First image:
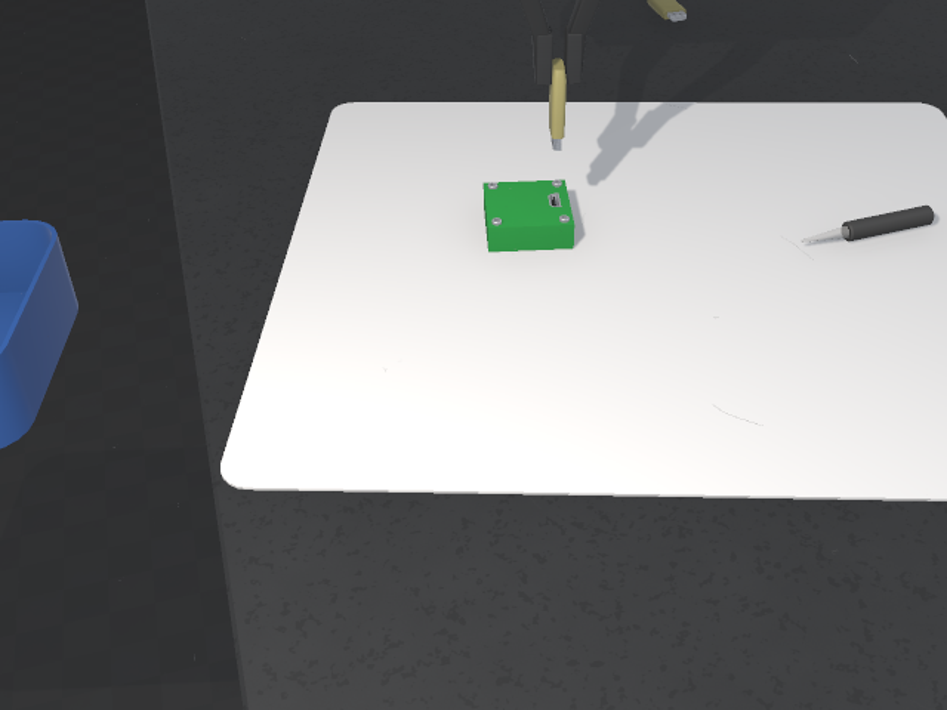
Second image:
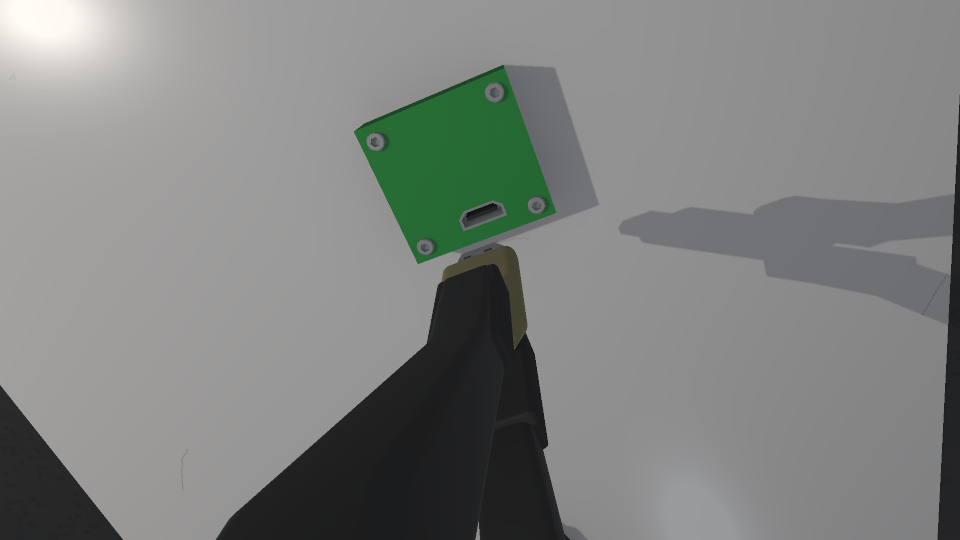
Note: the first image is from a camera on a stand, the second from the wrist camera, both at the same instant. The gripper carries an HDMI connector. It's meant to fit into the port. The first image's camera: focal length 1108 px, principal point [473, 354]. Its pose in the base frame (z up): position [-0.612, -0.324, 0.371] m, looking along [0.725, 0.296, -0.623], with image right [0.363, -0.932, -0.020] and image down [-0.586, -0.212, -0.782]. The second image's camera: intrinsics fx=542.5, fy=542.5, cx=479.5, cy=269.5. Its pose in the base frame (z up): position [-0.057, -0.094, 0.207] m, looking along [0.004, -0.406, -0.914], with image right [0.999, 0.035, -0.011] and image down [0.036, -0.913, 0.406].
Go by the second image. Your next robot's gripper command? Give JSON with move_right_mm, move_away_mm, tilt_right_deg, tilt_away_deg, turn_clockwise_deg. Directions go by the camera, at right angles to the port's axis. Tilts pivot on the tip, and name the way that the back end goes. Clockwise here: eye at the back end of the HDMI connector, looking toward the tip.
{"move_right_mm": 0.0, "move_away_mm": 0.0, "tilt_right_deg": 0, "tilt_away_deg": 0, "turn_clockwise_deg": 0}
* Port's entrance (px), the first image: [554, 200]
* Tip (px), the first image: [556, 145]
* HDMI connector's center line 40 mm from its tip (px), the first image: [557, 81]
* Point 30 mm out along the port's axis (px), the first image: [555, 155]
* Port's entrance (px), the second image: [481, 214]
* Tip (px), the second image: [480, 254]
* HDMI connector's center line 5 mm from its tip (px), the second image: [480, 261]
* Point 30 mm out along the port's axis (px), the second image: [480, 246]
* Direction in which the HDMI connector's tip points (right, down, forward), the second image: [0.01, -0.41, 0.91]
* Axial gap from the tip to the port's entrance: 36.6 mm
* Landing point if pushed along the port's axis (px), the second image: [481, 214]
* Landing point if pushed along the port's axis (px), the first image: [554, 200]
